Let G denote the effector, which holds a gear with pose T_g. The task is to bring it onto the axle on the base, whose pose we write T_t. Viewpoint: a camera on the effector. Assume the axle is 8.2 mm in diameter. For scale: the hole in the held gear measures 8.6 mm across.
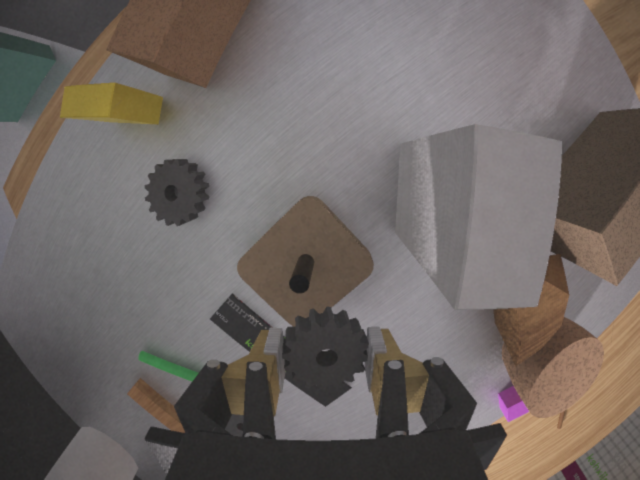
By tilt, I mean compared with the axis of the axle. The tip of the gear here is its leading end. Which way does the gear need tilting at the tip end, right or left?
Right
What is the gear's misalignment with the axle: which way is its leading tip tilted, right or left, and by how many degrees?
Left, 8 degrees
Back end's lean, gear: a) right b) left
a
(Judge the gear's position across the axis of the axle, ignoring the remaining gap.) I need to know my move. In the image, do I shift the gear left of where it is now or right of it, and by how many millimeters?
Left of it, 14.1 mm
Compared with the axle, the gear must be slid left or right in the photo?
Left
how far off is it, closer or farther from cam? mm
farther, 24.1 mm
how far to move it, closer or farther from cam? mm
closer, 24.1 mm
